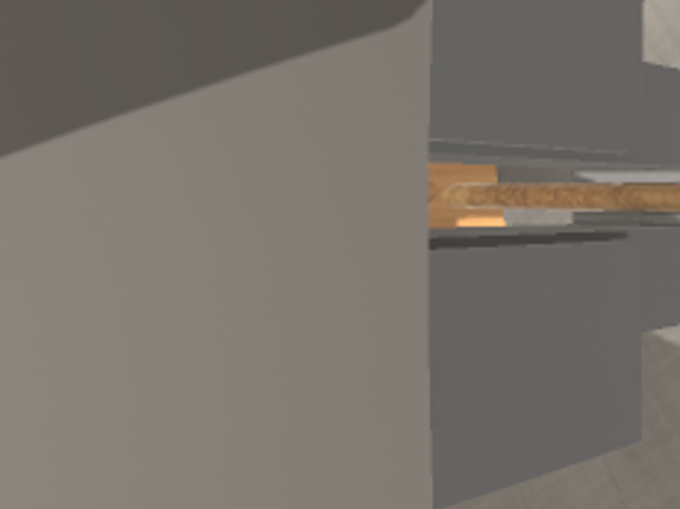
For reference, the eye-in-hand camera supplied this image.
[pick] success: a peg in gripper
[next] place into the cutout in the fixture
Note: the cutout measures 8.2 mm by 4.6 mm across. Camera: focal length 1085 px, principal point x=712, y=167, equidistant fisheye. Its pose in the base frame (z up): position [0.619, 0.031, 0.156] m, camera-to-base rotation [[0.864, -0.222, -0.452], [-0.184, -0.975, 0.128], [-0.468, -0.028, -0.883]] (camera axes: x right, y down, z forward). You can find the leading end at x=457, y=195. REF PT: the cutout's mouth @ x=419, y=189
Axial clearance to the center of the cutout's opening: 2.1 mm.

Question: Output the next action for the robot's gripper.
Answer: Swing the peg's rear end 12 deg up in the image and 3 deg farther from the camera, pivoting on its leading end. Shift the peg 3 mm up in the image and 6 mm closer to the camera. Then guide it straight in.
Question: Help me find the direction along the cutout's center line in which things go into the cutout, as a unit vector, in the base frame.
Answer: [-1.00, 0.00, 0.00]
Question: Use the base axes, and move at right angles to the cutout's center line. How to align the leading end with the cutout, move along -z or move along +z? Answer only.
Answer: +z
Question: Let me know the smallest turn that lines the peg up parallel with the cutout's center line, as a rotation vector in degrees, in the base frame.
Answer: [0, 0, 12]
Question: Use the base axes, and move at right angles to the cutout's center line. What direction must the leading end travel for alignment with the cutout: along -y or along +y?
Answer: +y
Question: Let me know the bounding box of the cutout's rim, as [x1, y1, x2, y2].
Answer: [401, 174, 437, 203]
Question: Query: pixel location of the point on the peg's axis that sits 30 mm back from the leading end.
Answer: x=616, y=196
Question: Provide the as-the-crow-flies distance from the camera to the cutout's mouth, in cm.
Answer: 16.9 cm
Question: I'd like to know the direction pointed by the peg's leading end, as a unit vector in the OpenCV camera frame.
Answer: [-0.88, 0.01, 0.47]
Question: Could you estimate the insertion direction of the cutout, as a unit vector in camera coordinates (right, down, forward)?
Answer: [-0.86, 0.22, 0.45]
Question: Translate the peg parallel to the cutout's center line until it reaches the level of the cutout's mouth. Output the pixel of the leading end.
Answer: x=448, y=198
